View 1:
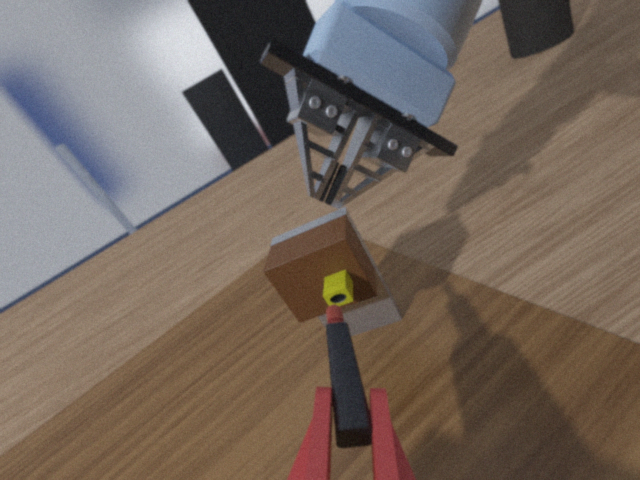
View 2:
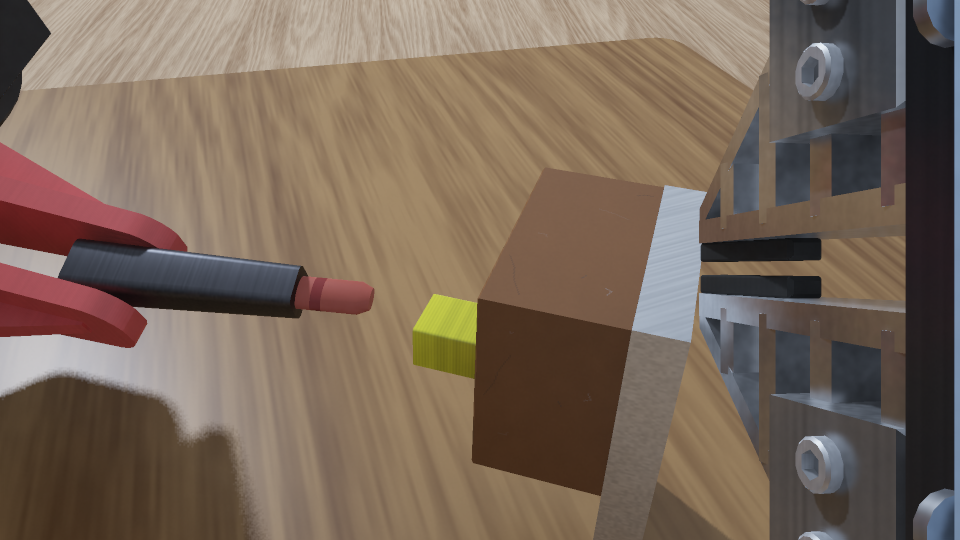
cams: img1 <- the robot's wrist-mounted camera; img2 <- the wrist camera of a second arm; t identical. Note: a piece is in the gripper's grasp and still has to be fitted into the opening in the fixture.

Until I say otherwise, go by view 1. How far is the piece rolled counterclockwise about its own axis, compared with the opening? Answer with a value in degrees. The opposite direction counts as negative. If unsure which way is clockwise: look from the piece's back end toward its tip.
-24

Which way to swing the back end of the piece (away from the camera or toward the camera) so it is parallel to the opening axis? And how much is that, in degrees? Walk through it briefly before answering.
If it were straight, the piece would be seen about 41° from end-on
It's seen about 40° from end-on
Its back end leans 41 - 40 = 1° toward the camera, so its tip points away from the camera
Final answer: 1° away

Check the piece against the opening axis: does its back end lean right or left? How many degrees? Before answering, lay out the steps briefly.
Tip at [333, 306]
50 mm back along its center line: [353, 430]
If it were straight, that would be at [327, 434]
The difference has a component of 26.0 px right
At about 3.84 px/mm, that's 26.0 / 3.84 = 6.8 mm
Its back end leans asin(6.8 / 50) = 8° that way, so its tip points left
Final answer: 8° right

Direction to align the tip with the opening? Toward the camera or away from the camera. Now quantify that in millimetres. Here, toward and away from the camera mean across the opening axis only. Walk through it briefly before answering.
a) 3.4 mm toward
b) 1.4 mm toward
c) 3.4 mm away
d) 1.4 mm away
View 1: tip at [333, 306], opening at [338, 298]
View 2: tip at [371, 299], opening at [424, 328]
Let g be the gap along the axis, d the offset away from view 1's camera, and s the offset to the right in view 1
s ≈ -1.8 mm
In view 1 it looks 3.2 mm out along the axis: 0.64 g + 0.77 d + 0.01 s = 3.2
In view 2 it looks 9.4 mm out along the axis: 0.96 g - 0.26 d + 0.1 s = 9.4
Solving: g = 9.1 mm, d = -3.4 mm
Final answer: c
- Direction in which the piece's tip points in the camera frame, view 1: [-0.08, -0.48, 0.87]
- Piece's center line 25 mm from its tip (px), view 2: [226, 285]
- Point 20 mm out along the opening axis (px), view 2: [312, 304]
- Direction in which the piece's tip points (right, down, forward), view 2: [0.99, 0.09, -0.13]
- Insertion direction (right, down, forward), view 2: [0.96, 0.19, -0.22]
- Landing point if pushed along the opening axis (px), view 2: [423, 310]
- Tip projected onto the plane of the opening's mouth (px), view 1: [334, 291]
